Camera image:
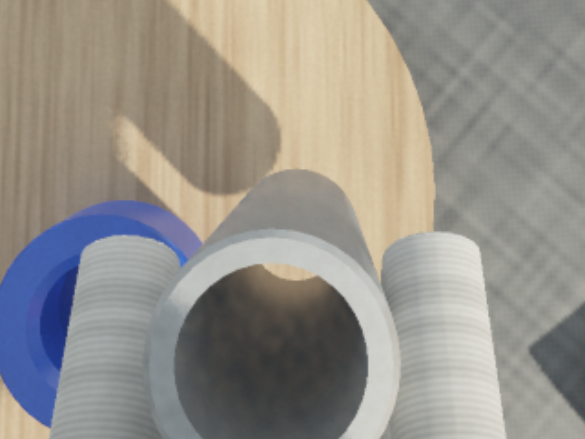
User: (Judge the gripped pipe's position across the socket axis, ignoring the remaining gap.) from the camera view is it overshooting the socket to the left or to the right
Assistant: to the right
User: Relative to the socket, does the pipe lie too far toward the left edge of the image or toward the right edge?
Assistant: It lies too far toward the right edge.
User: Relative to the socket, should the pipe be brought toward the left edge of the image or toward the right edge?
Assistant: It should be brought toward the left edge.
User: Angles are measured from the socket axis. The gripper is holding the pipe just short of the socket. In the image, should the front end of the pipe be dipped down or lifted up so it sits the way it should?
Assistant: up
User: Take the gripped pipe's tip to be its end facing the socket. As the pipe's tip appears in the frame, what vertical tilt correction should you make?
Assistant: Tip tilted up
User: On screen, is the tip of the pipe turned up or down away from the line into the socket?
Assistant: down
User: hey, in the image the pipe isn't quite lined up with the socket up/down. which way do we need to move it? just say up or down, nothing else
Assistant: down
